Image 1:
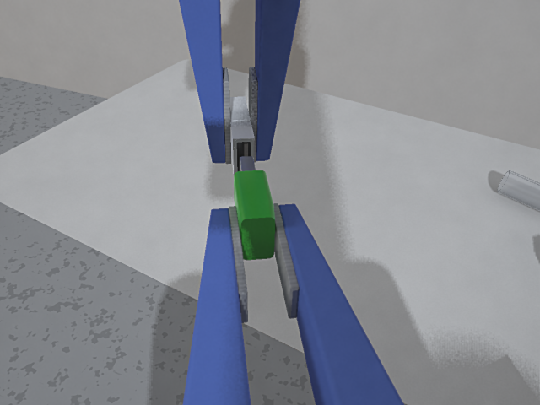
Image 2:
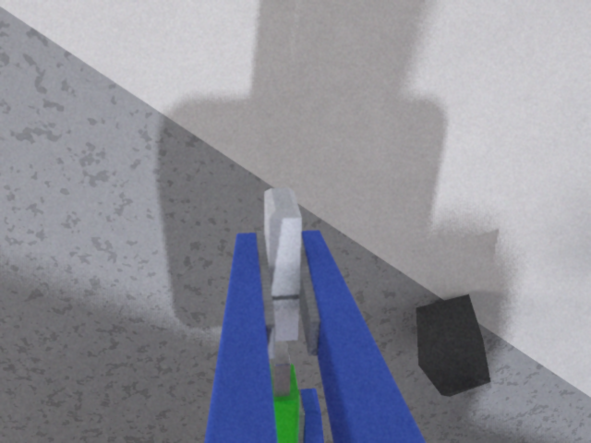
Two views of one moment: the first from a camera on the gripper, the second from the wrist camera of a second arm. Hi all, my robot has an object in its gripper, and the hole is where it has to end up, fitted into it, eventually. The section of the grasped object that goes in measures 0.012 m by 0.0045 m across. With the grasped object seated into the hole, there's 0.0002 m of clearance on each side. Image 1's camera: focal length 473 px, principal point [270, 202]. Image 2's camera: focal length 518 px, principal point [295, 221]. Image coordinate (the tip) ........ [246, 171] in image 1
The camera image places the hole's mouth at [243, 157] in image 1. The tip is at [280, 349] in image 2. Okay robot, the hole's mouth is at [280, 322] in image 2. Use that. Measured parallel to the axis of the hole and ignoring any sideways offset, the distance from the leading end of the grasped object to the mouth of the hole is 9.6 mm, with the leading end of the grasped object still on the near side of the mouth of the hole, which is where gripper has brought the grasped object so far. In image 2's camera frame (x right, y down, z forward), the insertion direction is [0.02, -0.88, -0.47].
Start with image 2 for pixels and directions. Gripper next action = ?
It's lined up and straight, so push it straight in.
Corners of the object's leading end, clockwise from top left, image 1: [239, 156], [253, 155], [253, 186], [240, 187]
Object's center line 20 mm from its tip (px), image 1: [252, 206]
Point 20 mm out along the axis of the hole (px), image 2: [280, 377]
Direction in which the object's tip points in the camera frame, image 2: [0.02, -0.89, -0.46]
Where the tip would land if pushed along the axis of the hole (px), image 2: [280, 322]
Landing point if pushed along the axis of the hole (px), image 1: [243, 157]
